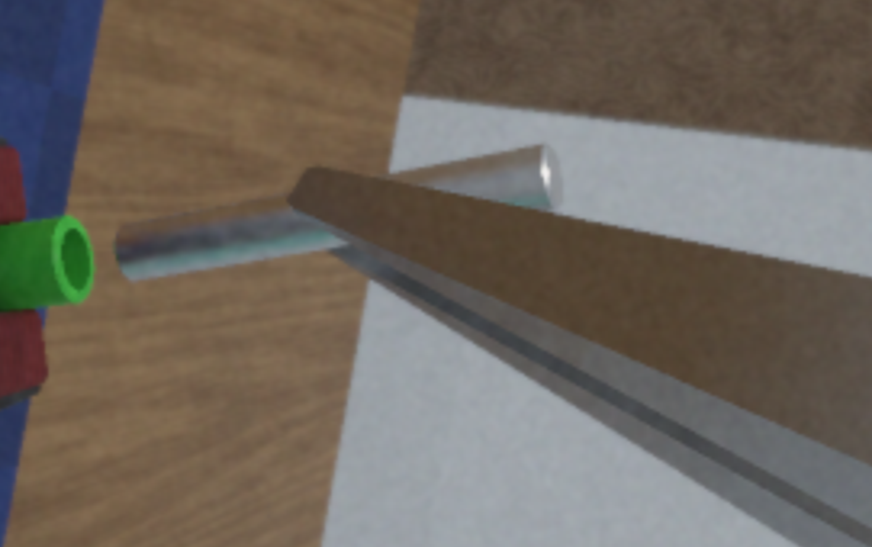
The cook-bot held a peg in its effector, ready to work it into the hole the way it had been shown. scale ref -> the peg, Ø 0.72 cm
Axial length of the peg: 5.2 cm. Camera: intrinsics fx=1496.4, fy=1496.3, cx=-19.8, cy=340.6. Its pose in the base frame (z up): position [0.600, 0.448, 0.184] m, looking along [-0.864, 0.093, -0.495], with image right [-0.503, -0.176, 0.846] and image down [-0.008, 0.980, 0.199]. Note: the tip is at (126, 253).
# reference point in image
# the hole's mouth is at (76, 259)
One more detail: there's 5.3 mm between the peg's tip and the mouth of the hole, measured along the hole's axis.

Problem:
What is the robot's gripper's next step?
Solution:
Tilt the peg's tail end 2 degrees toward the bottom of the picture and 3 degrees further from the camera, pivoting on its tip. Shift the peg 3.6 mm nearer to the camera. Then push it straight in.
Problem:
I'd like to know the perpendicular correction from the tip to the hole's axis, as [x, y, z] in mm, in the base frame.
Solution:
[3.6, 0.3, 0.1]
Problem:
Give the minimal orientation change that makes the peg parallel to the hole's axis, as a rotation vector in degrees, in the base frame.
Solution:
[-2, -4, -1]
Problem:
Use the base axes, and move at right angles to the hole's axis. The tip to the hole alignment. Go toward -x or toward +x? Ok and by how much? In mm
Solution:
3.6 mm +x
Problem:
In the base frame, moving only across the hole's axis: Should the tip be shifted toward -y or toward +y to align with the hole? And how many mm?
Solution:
0.3 mm +y
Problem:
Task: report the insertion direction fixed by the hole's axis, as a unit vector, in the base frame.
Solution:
[0.00, 0.29, -0.96]
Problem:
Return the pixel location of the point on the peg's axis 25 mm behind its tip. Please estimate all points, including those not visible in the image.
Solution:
(317, 219)
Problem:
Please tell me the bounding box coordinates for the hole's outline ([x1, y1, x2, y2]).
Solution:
[61, 228, 90, 290]
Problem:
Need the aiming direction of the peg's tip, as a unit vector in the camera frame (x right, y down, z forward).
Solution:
[-0.82, 0.13, 0.55]
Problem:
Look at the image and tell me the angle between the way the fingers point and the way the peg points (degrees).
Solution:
32
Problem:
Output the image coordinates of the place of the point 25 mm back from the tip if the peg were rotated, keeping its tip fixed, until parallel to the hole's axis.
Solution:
(322, 227)
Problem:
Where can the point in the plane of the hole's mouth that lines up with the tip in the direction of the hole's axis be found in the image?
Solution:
(88, 258)
